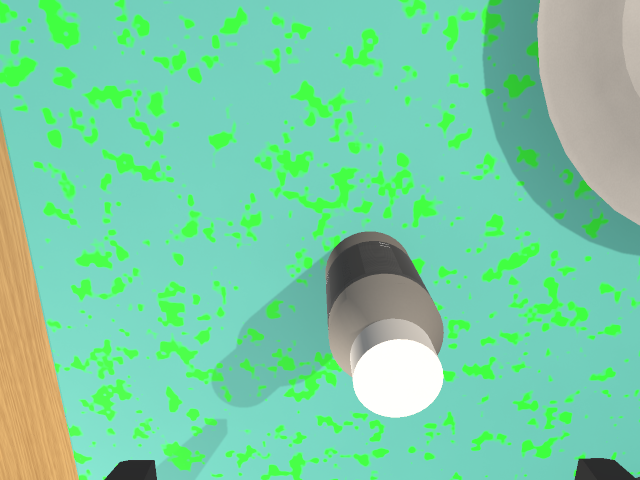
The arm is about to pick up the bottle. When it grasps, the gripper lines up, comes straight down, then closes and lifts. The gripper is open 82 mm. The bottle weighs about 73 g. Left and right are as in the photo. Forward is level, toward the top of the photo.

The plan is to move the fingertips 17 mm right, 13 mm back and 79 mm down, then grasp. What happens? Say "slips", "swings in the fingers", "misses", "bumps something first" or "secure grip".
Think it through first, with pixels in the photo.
Open fingertips: (276, 334) and (506, 333)
Their height above the table: 64 mm
Way in: clear.
The fingers overlap it by 25 mm from their tips.
Width at the pads: 38 mm
Once gripped, the pads press on it about 30° from head-on.
Weight: about 73 g
Center of mass: (378, 308), 2 mm horizontally from the middle of where it's gripped
The pads can hold that.
Answer: secure grip
